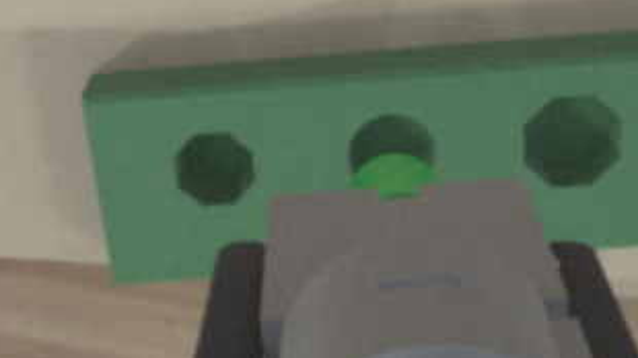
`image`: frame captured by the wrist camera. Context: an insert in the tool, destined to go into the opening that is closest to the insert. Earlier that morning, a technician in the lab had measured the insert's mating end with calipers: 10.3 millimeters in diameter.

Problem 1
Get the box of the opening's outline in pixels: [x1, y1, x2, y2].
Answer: [349, 115, 436, 195]
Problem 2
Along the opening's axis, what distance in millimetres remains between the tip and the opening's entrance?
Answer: 24 mm
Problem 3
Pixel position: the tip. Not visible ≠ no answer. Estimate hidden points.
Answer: (393, 193)
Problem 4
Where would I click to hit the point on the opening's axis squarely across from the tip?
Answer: (404, 236)
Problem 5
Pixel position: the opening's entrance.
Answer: (392, 156)
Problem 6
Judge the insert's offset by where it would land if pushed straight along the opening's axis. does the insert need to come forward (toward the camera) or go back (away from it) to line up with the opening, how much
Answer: back, 5 mm
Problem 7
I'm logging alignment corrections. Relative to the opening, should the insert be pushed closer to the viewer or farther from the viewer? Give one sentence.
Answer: It should be pushed farther from the viewer.
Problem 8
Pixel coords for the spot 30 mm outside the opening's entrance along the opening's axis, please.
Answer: (408, 261)
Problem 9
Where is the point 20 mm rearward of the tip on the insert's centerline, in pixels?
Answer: (405, 277)
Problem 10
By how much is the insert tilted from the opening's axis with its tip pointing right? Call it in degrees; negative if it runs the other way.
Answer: 0
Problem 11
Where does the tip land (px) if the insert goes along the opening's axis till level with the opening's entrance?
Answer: (383, 118)
